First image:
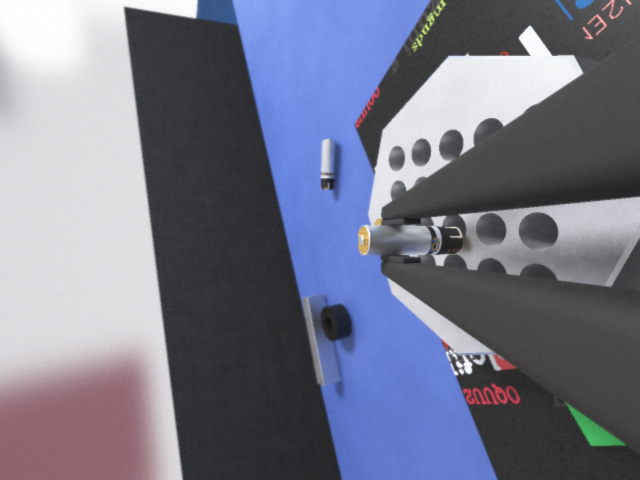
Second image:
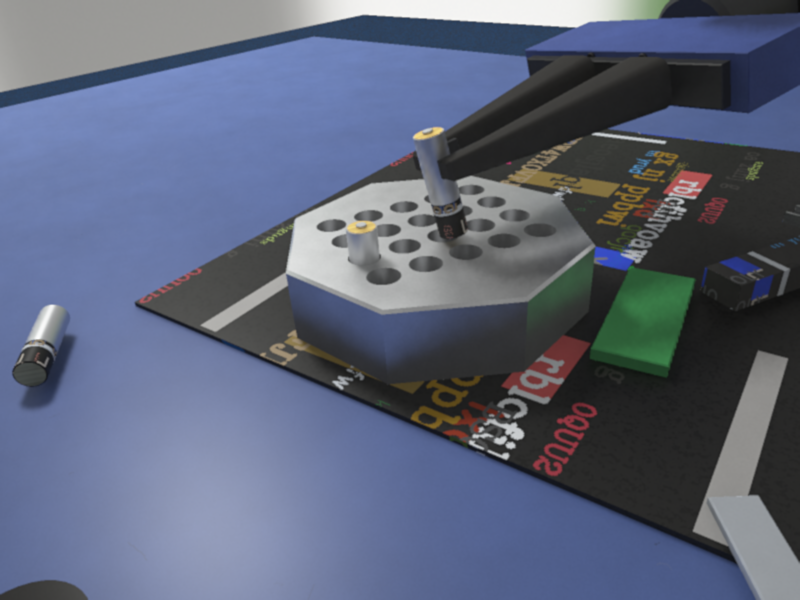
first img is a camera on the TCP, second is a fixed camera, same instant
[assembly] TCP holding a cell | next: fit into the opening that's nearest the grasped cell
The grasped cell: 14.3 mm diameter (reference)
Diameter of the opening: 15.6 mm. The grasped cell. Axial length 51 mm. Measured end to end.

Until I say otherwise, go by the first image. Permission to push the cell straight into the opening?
No. Tilt the cell's tail end 7.7° down in the image and 9.5° closer to the camera, pivoting on its tip. Shift the cell 6 mm up in the image and 2 mm farther from the camera. Then guide it straight in.
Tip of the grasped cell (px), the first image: [454, 240]
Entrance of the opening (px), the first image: [453, 228]
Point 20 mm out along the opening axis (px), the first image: [424, 232]
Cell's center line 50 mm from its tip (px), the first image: [362, 240]
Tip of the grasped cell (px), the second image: [453, 232]
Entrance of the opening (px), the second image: [443, 235]
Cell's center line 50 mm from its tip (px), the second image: [428, 133]
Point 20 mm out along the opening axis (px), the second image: [442, 197]
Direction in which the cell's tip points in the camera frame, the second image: [0.27, 0.83, 0.49]
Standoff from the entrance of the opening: 3 mm
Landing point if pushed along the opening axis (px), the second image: [454, 238]
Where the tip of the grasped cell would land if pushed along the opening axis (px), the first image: [458, 239]
